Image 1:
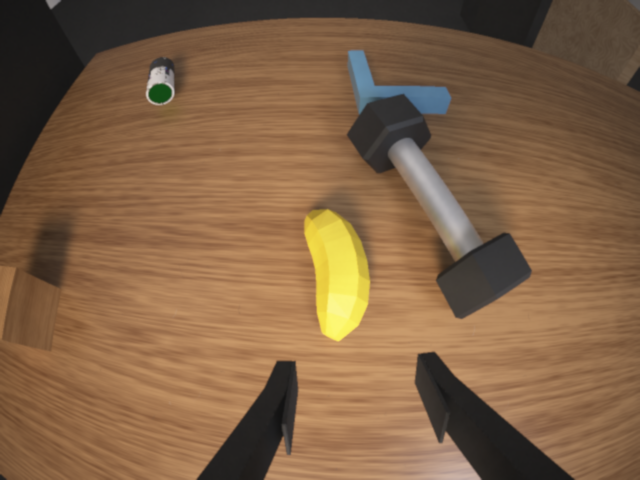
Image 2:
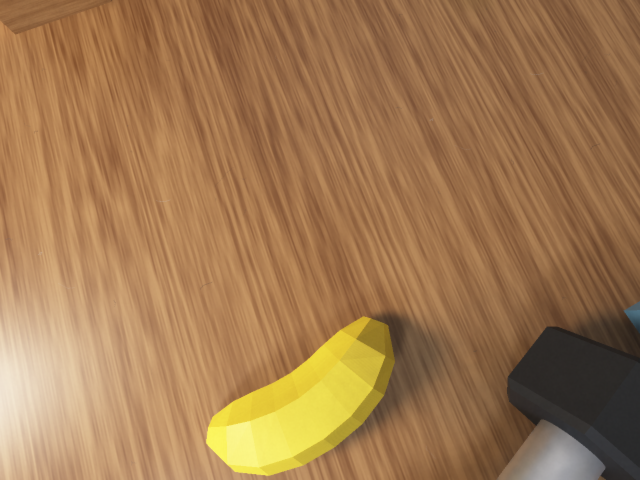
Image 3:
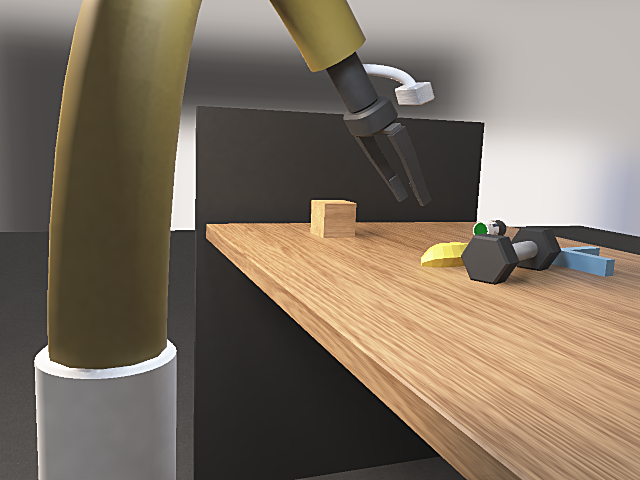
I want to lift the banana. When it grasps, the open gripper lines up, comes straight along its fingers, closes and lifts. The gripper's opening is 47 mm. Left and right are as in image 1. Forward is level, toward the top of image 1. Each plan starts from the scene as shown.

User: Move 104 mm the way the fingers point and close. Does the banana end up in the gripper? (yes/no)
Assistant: yes

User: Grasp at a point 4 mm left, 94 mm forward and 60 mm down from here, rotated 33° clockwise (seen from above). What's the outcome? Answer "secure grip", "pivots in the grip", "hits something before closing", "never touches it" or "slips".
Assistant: slips

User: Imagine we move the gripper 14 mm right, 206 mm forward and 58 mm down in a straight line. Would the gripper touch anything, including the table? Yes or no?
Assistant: Yes

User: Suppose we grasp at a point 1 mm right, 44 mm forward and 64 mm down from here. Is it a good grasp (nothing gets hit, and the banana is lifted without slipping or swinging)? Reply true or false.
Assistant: false

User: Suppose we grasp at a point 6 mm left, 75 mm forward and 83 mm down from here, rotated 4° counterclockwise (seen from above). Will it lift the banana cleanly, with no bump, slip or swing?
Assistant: Yes.

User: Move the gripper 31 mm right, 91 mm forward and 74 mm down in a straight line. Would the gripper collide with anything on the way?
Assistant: Yes.

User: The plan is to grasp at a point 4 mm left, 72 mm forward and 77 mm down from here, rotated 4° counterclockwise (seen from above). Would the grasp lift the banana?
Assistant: Yes.

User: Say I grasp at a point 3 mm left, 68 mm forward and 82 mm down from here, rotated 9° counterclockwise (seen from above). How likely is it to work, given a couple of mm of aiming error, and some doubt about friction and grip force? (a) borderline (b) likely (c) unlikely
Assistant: b

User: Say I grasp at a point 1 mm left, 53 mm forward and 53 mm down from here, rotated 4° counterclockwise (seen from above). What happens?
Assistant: The fingers miss it, and close on air.

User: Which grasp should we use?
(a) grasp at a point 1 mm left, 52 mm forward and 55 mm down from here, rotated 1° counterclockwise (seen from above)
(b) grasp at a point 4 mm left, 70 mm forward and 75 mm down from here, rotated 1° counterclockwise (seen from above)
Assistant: (b)
